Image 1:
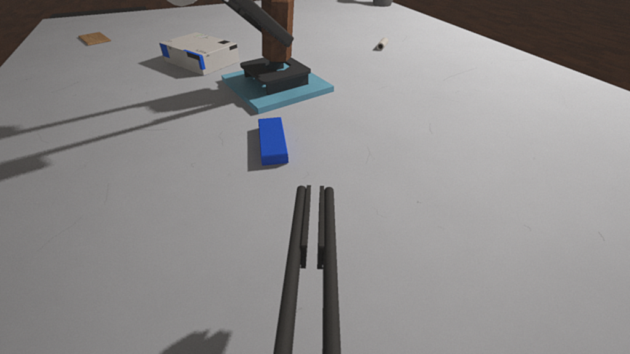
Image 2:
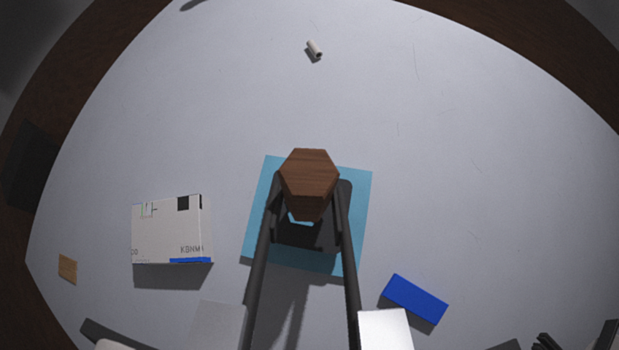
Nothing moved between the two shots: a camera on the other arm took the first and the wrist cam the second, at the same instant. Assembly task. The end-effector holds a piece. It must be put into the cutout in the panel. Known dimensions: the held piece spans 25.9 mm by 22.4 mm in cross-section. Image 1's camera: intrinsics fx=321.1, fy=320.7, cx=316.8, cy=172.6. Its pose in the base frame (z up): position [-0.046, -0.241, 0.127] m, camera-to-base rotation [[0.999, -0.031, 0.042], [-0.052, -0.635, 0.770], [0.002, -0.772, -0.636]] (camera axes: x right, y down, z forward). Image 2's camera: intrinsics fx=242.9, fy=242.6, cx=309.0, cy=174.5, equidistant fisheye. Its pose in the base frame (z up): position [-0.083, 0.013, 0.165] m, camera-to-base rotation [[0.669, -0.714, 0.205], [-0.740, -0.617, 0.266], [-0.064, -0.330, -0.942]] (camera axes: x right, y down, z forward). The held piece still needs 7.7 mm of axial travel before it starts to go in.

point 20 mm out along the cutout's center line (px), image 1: (274, 42)
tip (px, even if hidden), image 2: (307, 203)
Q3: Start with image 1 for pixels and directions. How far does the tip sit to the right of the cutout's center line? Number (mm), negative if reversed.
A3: 0.9
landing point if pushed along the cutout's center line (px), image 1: (277, 65)
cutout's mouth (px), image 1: (276, 65)
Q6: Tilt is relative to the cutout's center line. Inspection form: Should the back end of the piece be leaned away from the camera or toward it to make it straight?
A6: The back end should be leaned 2° away from the camera.
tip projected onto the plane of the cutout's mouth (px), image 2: (308, 206)
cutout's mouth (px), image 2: (304, 205)
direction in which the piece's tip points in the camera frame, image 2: [-0.02, 0.38, 0.92]
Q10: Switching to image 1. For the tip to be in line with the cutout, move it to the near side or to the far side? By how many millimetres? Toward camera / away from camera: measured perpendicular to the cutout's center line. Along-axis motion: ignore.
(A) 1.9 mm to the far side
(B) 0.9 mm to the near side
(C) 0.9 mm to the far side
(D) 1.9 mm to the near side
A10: A
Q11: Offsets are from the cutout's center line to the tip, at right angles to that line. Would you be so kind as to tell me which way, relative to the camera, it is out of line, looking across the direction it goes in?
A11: Toward the camera
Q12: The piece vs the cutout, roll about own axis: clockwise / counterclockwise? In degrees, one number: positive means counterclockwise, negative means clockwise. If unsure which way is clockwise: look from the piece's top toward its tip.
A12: 9
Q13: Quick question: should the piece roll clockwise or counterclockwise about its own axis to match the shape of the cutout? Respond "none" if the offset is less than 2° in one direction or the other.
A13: clockwise
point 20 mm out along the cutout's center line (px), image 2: (301, 197)
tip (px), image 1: (276, 57)
